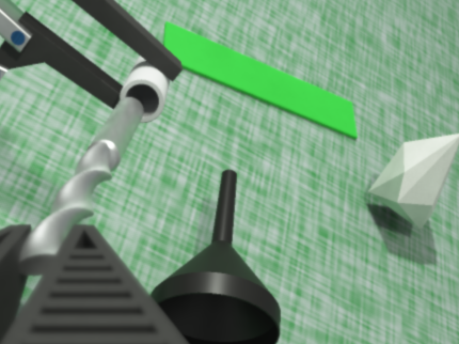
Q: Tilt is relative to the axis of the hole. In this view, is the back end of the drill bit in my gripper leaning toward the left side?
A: Yes

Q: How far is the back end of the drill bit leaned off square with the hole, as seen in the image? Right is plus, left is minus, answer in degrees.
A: -3°

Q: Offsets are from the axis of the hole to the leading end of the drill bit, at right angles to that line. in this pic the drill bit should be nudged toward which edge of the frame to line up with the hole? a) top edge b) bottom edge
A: a

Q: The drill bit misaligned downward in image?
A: Yes

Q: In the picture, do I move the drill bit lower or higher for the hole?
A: Move it higher in the picture.

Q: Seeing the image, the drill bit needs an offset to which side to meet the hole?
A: The right

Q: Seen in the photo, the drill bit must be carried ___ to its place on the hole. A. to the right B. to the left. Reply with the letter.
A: A
